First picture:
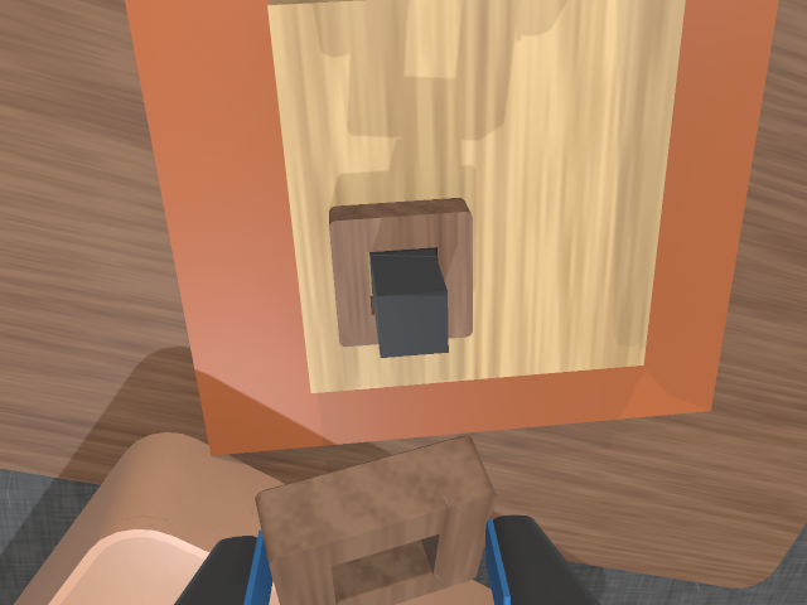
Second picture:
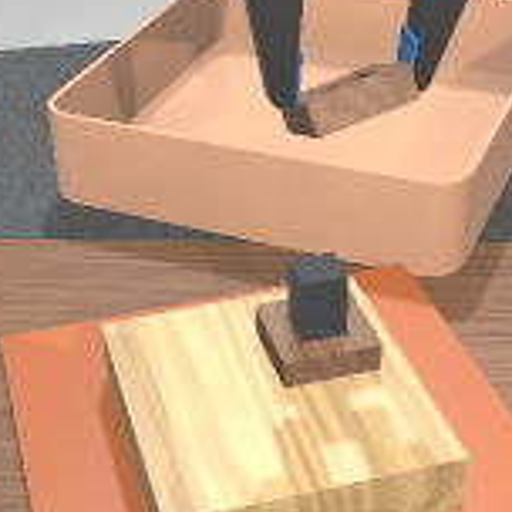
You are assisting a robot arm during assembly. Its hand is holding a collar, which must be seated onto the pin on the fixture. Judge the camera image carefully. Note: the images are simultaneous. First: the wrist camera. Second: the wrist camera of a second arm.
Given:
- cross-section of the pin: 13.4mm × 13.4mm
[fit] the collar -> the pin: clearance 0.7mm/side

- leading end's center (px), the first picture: (367, 510)
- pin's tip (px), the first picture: (413, 325)
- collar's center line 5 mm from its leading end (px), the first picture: (376, 542)
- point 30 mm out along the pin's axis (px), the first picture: (433, 415)
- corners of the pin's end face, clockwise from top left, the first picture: (376, 296), (447, 291), (448, 352), (380, 358)
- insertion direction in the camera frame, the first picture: [-0.09, -0.44, 0.89]
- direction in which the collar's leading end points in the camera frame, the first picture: [-0.31, -0.73, 0.61]
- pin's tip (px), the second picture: (318, 268)
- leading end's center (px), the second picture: (352, 116)
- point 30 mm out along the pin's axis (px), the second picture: (319, 175)
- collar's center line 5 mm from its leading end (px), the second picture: (346, 98)
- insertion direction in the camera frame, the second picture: [0.04, 0.80, 0.59]
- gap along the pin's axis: 42.2 mm
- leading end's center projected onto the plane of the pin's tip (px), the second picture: (347, 248)
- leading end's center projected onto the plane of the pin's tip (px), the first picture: (356, 361)
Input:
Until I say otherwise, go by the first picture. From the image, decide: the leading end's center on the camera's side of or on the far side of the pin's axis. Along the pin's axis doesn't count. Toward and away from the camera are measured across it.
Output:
far side
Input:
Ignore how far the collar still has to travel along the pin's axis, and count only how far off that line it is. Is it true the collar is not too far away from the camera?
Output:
No
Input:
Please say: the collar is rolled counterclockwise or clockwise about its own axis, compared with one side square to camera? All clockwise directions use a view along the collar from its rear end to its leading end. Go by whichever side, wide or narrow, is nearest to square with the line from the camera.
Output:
clockwise
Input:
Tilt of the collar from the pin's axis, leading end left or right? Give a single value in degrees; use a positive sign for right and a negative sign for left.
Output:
-11
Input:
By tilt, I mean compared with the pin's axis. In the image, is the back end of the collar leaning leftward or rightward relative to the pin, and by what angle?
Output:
Rightward, 11°
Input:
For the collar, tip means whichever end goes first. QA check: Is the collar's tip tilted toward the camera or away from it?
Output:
The tip is tilted 25° toward the camera.
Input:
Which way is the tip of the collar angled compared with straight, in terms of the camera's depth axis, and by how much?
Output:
Toward the camera, 25°
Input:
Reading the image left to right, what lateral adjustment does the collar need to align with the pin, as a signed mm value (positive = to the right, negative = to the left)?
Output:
+11.8 mm
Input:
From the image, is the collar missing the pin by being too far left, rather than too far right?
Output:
Yes
